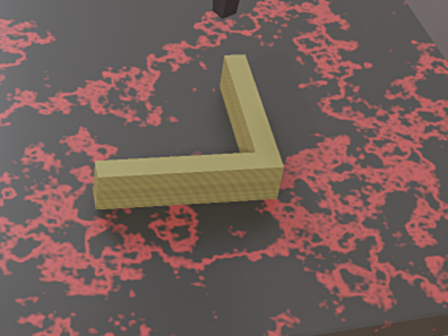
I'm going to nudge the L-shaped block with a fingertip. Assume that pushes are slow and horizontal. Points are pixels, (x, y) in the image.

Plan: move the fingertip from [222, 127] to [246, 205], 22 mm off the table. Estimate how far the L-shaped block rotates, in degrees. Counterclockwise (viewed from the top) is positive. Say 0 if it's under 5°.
-7
